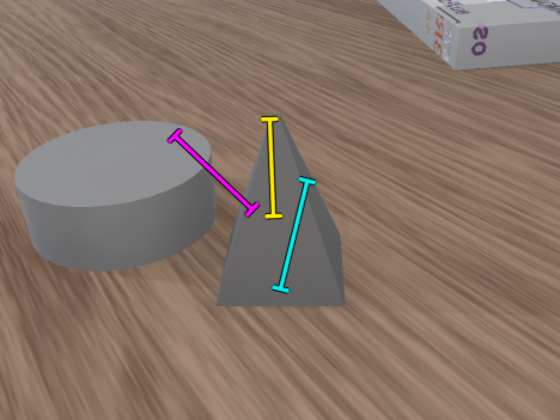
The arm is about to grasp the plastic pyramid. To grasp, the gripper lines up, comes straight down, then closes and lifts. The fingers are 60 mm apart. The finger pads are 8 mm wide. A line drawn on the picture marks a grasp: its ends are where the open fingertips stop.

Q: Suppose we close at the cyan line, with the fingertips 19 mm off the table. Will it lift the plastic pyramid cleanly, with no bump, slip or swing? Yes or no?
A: Yes
